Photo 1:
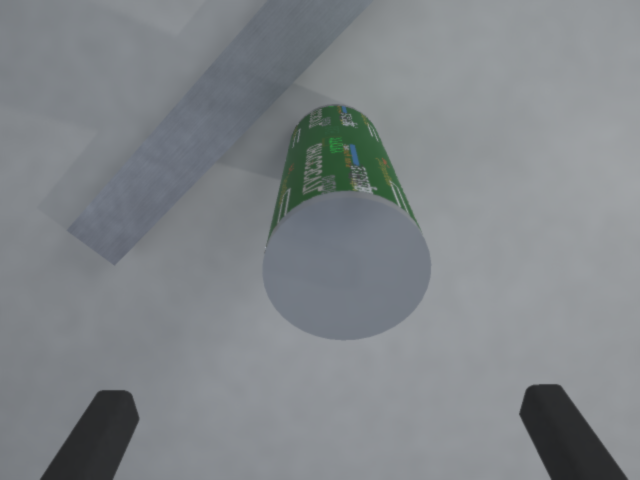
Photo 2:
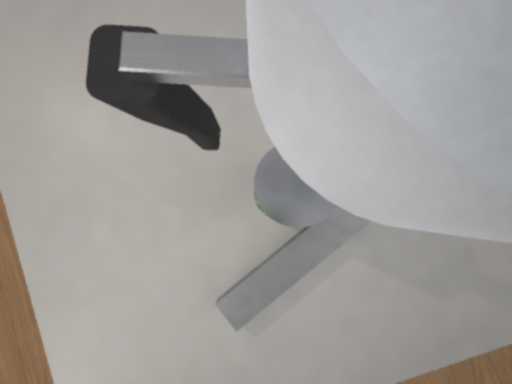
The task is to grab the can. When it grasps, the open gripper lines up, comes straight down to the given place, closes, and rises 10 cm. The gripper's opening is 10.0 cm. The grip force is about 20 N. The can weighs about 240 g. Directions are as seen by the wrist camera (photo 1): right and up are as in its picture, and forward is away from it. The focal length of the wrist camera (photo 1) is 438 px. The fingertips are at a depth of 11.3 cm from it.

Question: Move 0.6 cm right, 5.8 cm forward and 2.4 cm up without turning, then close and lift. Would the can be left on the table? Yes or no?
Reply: Yes
